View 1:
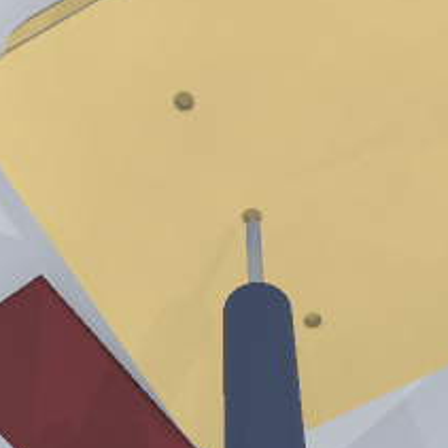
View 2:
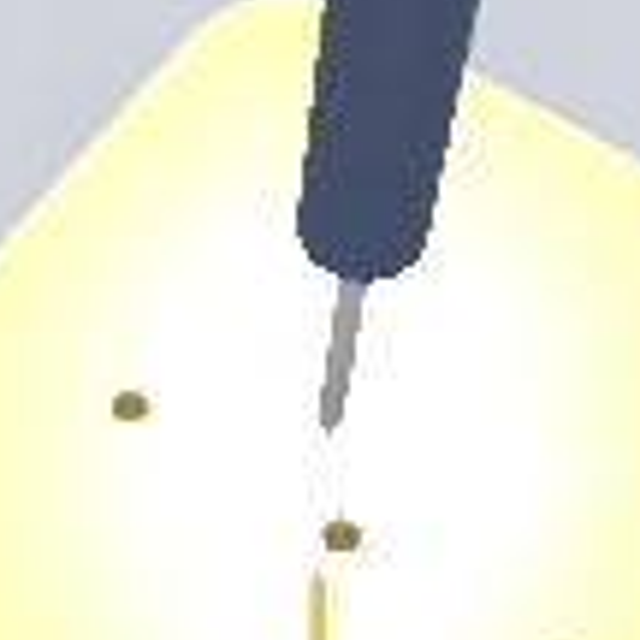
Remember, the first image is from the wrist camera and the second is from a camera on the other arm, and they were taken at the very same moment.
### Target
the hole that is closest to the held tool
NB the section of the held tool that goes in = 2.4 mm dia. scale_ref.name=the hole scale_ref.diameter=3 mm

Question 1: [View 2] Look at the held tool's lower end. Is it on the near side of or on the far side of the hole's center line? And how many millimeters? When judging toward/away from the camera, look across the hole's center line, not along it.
far side, 3.7 mm
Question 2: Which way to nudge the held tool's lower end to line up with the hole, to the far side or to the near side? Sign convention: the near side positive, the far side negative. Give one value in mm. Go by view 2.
+3.7
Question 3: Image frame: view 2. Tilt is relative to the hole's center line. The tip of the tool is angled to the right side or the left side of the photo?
It is angled to the left side.
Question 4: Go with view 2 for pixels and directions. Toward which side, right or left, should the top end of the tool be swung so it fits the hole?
left
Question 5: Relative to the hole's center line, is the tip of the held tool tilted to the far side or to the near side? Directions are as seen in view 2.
far side
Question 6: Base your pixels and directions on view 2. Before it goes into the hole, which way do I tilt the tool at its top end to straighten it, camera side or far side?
Far side
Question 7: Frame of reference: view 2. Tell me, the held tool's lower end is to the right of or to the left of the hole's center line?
left
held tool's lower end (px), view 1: (252, 218)
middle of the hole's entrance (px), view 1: (251, 218)
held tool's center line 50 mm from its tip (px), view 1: (261, 379)
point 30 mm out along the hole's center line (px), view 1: (251, 292)
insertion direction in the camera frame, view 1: [-0.03, -0.54, 0.84]
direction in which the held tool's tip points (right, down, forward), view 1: [-0.06, -0.58, 0.81]
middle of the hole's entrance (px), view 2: (342, 536)
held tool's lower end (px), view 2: (327, 437)
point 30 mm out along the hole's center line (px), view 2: (359, 347)
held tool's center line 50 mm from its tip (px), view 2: (388, 74)
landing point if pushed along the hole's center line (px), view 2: (322, 498)
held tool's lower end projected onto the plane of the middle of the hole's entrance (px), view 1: (252, 195)
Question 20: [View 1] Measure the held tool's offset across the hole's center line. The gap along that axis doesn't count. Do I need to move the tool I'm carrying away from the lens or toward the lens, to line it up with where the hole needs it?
I need to move it away from the lens.
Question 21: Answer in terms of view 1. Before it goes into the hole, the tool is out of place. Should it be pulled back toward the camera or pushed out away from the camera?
Pushed out
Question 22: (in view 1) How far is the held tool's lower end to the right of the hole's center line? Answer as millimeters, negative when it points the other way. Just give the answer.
+0.1
